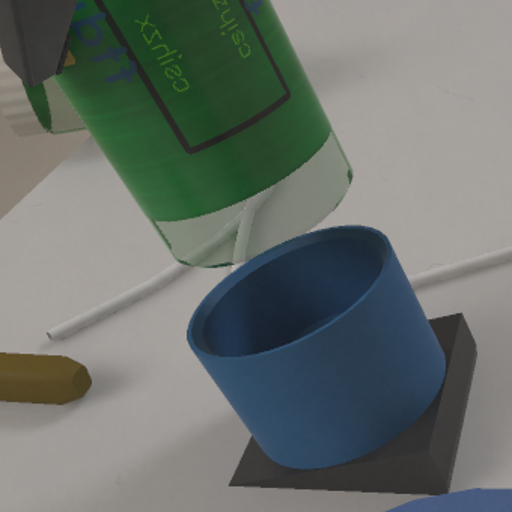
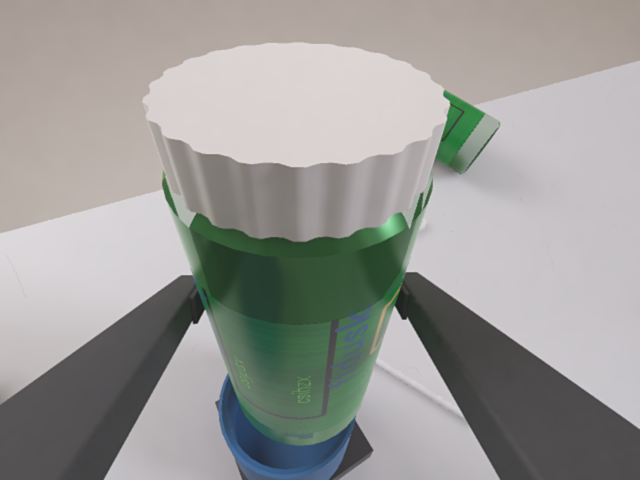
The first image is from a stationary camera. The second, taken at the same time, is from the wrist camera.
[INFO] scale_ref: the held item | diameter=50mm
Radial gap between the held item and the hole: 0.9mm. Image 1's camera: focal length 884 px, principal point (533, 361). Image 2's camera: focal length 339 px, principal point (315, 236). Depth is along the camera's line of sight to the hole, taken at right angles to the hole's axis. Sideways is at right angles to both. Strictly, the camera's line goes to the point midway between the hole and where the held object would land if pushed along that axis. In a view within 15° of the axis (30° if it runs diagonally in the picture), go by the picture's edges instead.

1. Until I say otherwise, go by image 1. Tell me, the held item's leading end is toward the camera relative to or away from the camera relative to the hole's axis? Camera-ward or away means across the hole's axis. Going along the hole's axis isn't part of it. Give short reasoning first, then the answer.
Image 1: leading end at (266, 214), hole at (289, 287)
Image 2: leading end at (301, 373), hole at (288, 395)
Let g be the gap along the axis, d the offset away from image 1's camera, and s the offset to the right in image 1
s ≈ 4.3 mm
In image 1 it looks 18.8 mm out along the axis: 0.91 g + 0.43 d = 18.8
In image 2 it looks 7.1 mm out along the axis: 0.35 g + 0.76 d - 0.55 s = 7.1
Solving: g = 18.9 mm, d = 3.8 mm
Answer: away
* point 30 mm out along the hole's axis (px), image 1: (231, 190)
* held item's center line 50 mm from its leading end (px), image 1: (157, 25)
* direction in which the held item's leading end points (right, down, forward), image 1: [0.31, 0.75, 0.59]
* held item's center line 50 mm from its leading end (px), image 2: (301, 299)
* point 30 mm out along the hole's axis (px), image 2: (286, 364)
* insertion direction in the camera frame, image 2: [-0.03, 0.71, 0.70]
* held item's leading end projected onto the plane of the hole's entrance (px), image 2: (301, 392)
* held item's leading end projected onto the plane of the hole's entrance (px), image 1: (300, 274)
